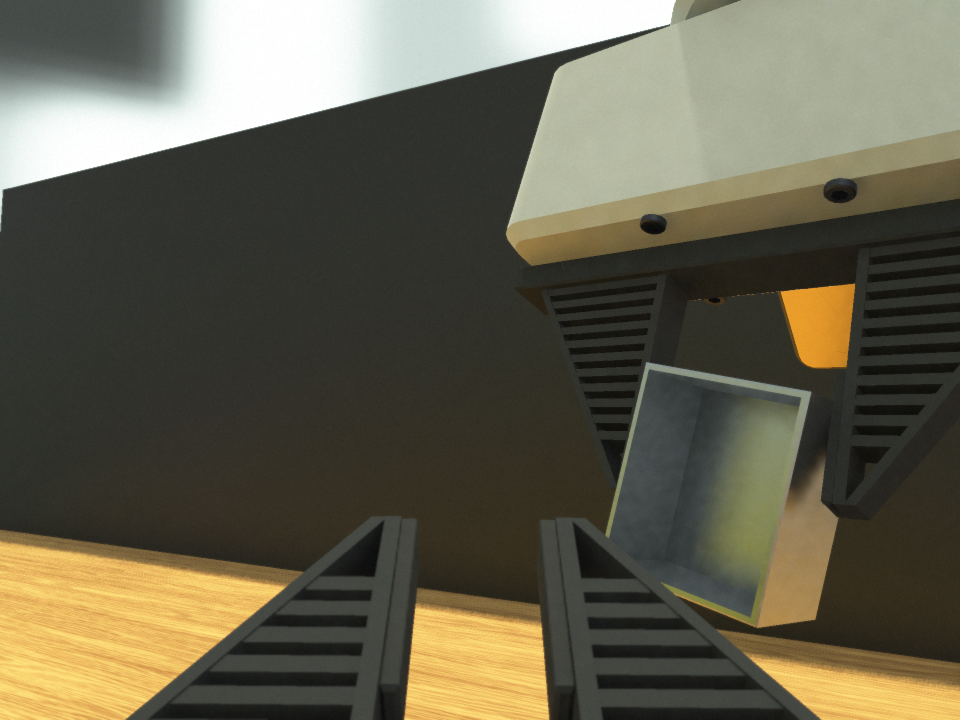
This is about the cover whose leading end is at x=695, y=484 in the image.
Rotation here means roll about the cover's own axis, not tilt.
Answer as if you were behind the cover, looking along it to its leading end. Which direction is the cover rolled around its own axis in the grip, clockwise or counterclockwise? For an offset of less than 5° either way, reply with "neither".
counterclockwise
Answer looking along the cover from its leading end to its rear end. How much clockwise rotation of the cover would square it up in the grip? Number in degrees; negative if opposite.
-11
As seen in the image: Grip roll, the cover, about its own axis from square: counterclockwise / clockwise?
clockwise
